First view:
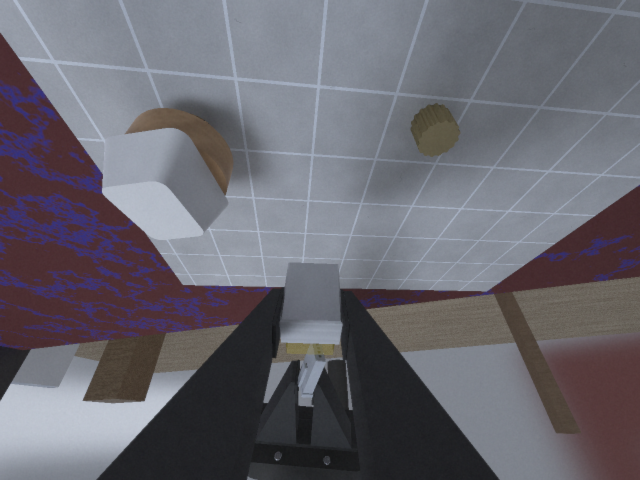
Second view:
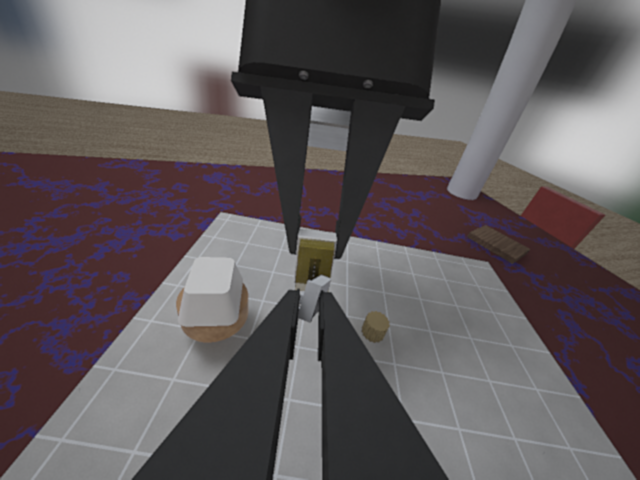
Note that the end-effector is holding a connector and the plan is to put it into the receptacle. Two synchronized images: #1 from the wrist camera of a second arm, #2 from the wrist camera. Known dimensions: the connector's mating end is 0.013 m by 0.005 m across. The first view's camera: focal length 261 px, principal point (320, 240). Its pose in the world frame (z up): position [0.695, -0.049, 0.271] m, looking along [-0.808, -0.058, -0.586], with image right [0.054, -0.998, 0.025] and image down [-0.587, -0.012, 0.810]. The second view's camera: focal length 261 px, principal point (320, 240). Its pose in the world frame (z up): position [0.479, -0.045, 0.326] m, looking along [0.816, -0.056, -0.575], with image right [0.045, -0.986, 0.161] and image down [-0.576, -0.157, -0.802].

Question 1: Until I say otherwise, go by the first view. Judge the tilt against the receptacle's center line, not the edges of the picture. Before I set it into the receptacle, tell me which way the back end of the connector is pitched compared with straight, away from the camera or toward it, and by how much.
Toward the camera by 18°
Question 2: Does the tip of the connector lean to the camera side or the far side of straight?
It leans to the far side, by 18°.
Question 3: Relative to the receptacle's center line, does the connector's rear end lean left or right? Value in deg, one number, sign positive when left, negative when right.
15
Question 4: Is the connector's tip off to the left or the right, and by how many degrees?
The right, 15°
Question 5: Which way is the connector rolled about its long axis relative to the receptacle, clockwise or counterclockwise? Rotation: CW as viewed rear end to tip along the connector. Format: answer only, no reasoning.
clockwise
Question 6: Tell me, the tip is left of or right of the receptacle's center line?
right
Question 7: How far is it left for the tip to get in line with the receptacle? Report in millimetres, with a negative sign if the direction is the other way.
4.2
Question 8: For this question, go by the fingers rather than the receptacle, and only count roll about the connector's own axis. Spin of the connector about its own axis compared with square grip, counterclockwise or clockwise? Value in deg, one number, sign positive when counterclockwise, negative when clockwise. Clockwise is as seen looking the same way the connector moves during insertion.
-13
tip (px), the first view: (318, 350)
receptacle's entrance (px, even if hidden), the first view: (310, 325)
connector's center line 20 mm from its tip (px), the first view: (306, 380)
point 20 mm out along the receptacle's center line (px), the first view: (309, 350)
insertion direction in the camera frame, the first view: [0.04, -0.79, -0.61]
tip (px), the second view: (322, 290)
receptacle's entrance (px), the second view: (314, 270)
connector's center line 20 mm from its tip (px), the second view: (310, 300)
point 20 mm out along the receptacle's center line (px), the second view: (313, 290)
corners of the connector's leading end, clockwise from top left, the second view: (321, 275), (331, 278), (323, 305), (313, 302)
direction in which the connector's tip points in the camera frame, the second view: [0.23, 0.00, 0.97]
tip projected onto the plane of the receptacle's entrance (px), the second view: (322, 271)
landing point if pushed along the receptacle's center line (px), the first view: (320, 326)
